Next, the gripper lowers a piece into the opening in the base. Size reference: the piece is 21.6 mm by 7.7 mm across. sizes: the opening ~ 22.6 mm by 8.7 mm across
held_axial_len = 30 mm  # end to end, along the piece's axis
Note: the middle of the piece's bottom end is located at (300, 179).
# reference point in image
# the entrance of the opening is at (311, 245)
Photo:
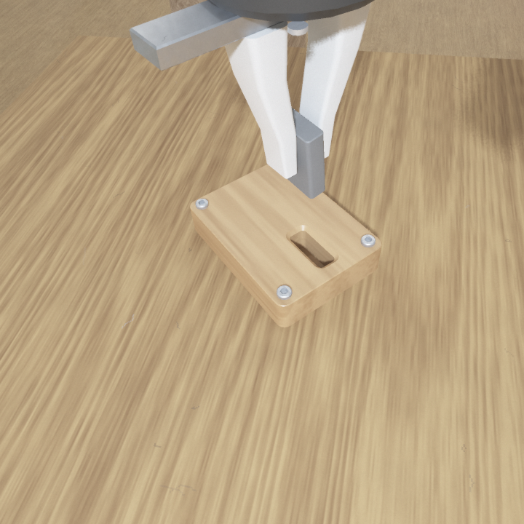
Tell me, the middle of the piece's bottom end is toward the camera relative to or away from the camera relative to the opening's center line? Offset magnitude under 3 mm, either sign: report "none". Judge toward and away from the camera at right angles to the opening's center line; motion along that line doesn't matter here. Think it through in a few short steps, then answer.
Bottom at (300, 179), opening at (311, 245)
Gap along the axis ≈ 32.5 mm
Pushed straight in, it lands at (300, 236)
Its miss has a component of 9.7 px away from the camera
Scale that way ≈ 1.69 px/mm
Offset = 9.7 / 1.69 = 5.7 mm
Final answer: Away

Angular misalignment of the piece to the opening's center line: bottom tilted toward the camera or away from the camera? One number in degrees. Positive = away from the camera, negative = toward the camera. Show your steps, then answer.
If it were straight, the piece would be seen about 49° from end-on
It's seen about 42° from end-on
Its top leans 49 - 42 = 7° toward the camera, so its bottom points away from the camera
Final answer: 7

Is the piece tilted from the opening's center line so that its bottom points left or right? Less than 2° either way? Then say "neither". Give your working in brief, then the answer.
Bottom at (300, 179)
20 mm back along its center line: (297, 142)
If it were straight, that would be at (300, 137)
The difference has a component of 3.4 px left
At about 2.8 px/mm, that's 3.4 / 2.8 = 1.2 mm
Its top leans asin(1.2 / 20) = 3° that way, so its bottom points right
Final answer: Right

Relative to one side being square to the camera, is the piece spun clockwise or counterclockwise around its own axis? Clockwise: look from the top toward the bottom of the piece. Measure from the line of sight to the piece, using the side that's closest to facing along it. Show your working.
Across its bottom, its midline runs from (293, 184) to (308, 174)
Square to the camera, that would run from (291, 180) to (310, 178)
So it's rolled about 36° counterclockwise
Final answer: Counterclockwise
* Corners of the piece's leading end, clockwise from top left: (276, 170), (291, 159), (326, 189), (311, 200)
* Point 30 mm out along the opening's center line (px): (313, 194)
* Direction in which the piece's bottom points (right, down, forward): [0.13, 0.53, 0.84]
